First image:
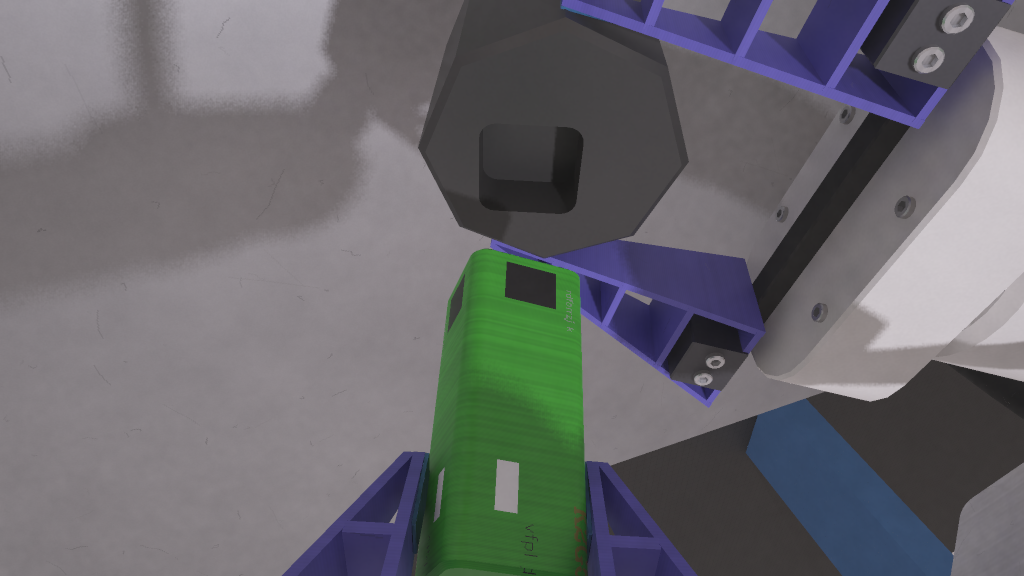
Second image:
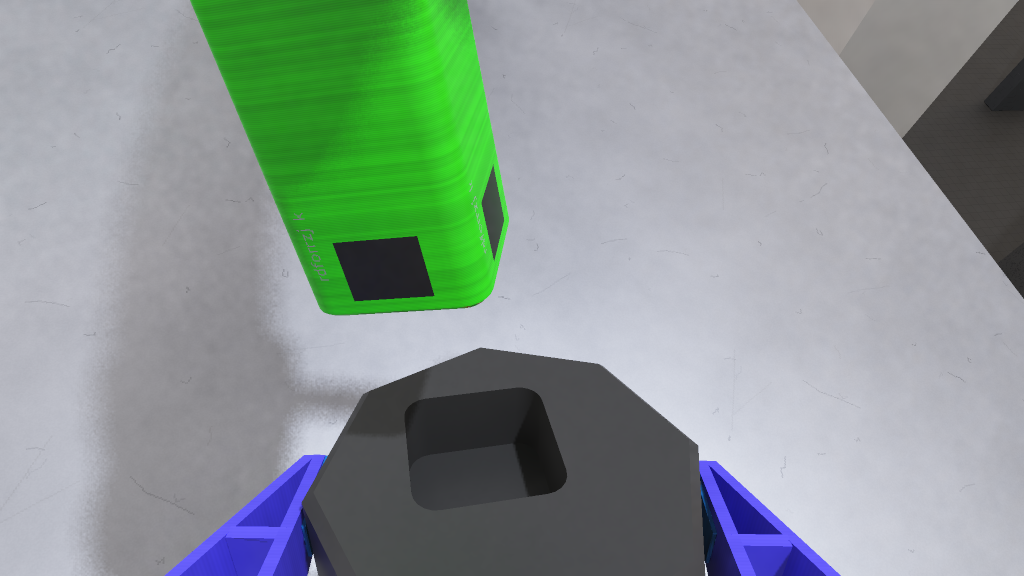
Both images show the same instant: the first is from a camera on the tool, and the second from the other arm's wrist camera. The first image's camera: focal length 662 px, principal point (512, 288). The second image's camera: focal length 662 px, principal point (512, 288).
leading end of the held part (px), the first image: (511, 288)
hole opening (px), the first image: (529, 171)
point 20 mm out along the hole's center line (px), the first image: (527, 220)
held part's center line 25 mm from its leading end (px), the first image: (506, 395)
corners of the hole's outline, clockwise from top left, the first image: (479, 122), (585, 128), (574, 214), (478, 209)
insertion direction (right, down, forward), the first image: [0.04, -0.67, 0.74]
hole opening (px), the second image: (481, 442)
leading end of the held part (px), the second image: (420, 263)
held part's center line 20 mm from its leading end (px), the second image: (380, 127)
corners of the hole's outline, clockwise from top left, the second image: (402, 401), (536, 385), (573, 490), (413, 514)
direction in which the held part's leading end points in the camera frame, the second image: [0.16, 0.80, 0.57]
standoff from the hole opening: 33.5 mm
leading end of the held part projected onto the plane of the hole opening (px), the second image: (432, 437)
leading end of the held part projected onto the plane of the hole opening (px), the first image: (517, 197)
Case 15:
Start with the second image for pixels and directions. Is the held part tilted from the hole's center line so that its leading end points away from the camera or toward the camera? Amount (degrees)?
away, 1 deg
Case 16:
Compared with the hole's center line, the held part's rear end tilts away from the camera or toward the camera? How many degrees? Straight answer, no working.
toward, 1 deg
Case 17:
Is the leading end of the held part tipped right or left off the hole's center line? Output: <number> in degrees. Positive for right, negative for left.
11
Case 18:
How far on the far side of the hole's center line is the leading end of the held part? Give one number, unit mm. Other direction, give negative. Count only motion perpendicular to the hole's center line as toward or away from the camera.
1.8
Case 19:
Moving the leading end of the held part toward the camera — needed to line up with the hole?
yes
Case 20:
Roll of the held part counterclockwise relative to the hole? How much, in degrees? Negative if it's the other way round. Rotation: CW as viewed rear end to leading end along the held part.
-18
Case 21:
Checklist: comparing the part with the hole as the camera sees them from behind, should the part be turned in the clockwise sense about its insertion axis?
No
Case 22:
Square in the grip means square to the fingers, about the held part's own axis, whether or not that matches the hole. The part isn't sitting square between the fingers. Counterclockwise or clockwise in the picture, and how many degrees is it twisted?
Clockwise, 18°
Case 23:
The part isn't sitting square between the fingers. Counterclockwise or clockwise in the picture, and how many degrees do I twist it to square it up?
Counterclockwise, 18°
